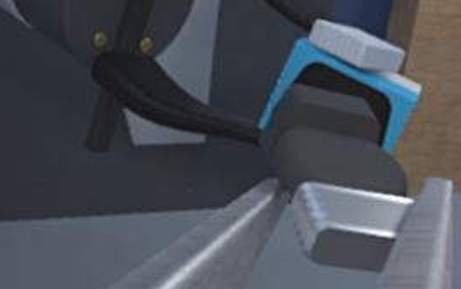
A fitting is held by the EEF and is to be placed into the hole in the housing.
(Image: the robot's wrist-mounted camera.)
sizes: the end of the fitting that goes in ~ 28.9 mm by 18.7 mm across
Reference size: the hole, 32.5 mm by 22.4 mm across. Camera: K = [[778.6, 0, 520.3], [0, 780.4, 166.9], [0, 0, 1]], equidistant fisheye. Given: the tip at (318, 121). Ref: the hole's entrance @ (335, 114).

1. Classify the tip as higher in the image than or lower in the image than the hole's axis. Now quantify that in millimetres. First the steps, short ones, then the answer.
Tip at (318, 121), hole at (335, 114)
Gap along the axis ≈ 7.4 mm
Pushed straight in, it lands at (323, 116)
Its miss has a component of 1.3 px down in the image
Scale that way ≈ 3.68 px/mm
Offset = 1.3 / 3.68 = 0.4 mm
Final answer: lower, 0.4 mm
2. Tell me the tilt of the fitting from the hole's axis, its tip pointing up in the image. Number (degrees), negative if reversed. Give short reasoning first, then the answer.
Tip at (318, 121)
50 mm back along its center line: (365, 226)
If it were straight, that would be at (272, 175)
The difference has a component of 59.4 px down in the image
At about 4.76 px/mm, that's 59.4 / 4.76 = 12.5 mm
Its tail end leans asin(12.5 / 50) = 14° that way, so its tip points up in the image
Final answer: 14
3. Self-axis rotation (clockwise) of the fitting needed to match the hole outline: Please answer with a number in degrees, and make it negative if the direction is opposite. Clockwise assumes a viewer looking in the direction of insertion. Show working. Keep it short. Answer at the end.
Across its tip, its midline runs from (269, 111) to (365, 131)
Matched to the hole, that would run from (271, 106) to (362, 136)
So it's rolled about 7° counterclockwise
Final answer: 7
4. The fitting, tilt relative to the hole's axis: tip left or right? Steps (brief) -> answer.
Tip at (318, 121)
50 mm back along its center line: (365, 226)
If it were straight, that would be at (272, 175)
The difference has a component of 84.6 px right
At about 4.83 px/mm, that's 84.6 / 4.83 = 17.5 mm
Its tail end leans asin(17.5 / 50) = 20° that way, so its tip points left
Final answer: left
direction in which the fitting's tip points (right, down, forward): [-0.41, -0.48, 0.78]
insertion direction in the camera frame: [-0.07, -0.27, 0.96]
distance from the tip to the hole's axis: 3.4 mm
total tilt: 25 deg
